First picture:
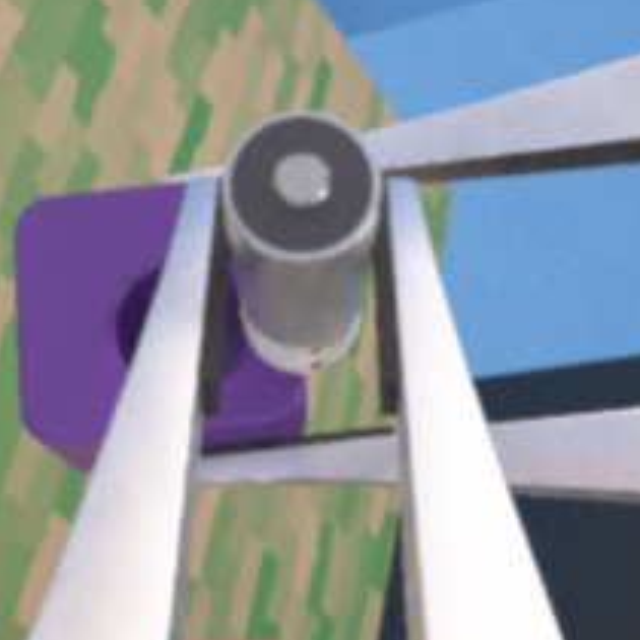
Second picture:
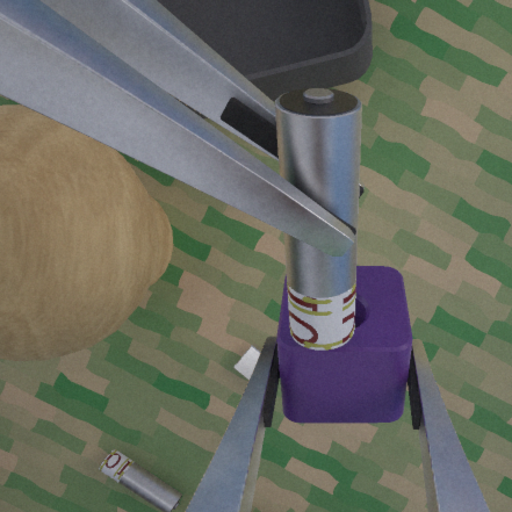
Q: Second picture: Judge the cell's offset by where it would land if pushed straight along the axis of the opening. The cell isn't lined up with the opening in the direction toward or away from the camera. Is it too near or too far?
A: Too near
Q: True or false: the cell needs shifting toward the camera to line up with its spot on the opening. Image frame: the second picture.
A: False
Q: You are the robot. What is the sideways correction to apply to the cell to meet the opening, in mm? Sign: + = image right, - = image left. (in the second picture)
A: +2.5 mm
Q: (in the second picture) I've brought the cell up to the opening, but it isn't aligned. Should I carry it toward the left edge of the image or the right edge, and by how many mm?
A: The right edge, 2.5 mm
